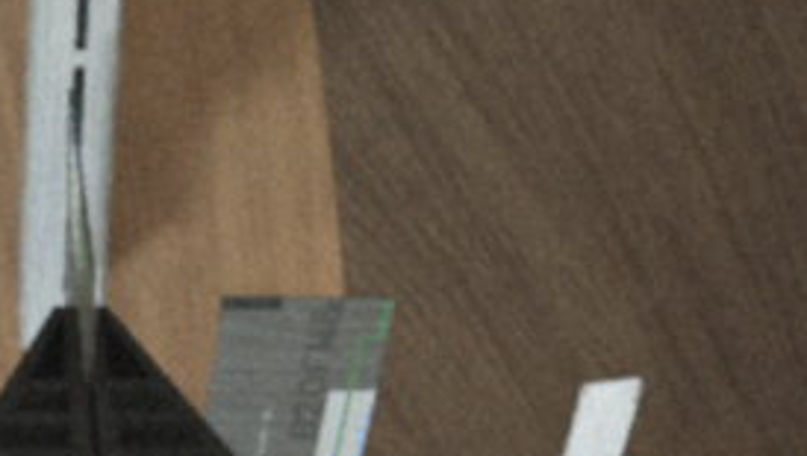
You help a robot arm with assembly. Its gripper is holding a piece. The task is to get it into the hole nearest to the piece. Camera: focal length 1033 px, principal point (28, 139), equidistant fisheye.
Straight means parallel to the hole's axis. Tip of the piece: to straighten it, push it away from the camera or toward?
Away
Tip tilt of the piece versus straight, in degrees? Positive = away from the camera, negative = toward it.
-3°
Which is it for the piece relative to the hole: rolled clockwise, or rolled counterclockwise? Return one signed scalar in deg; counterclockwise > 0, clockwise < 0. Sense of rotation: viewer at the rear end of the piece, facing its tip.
2
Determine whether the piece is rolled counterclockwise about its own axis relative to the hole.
Yes
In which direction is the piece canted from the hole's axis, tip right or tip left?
Right
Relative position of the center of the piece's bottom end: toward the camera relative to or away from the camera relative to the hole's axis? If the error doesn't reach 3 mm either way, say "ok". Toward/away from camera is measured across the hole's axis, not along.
ok
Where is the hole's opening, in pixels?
(74, 184)
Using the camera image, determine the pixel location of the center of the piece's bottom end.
(67, 204)
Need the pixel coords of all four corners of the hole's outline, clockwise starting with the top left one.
(74, 66), (85, 67), (73, 293), (63, 293)
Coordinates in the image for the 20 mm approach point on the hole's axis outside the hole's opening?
(80, 215)
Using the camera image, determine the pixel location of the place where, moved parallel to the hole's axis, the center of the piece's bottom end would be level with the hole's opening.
(64, 187)
